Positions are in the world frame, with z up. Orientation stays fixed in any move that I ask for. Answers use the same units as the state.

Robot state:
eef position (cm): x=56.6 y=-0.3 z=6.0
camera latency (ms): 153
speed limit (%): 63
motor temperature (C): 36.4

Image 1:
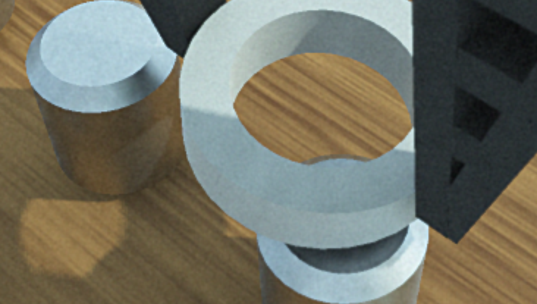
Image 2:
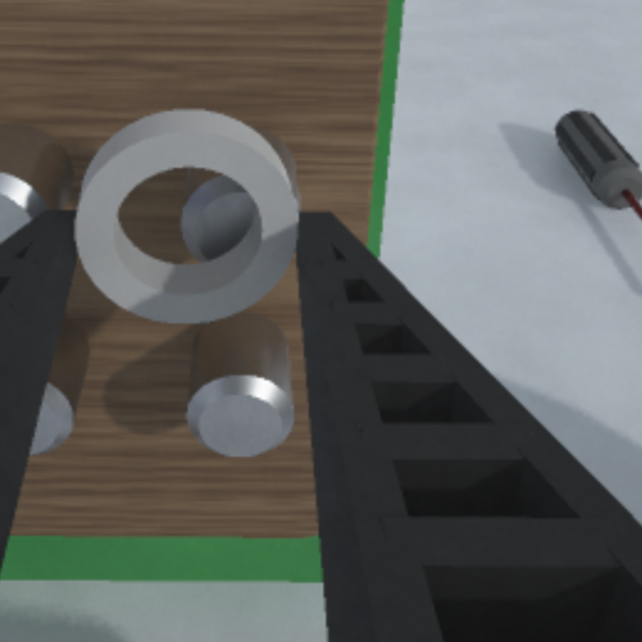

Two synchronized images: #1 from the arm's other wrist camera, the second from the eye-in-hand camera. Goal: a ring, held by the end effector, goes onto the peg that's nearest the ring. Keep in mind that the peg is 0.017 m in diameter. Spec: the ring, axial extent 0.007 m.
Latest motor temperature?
36.4 C

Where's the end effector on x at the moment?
56.6 cm
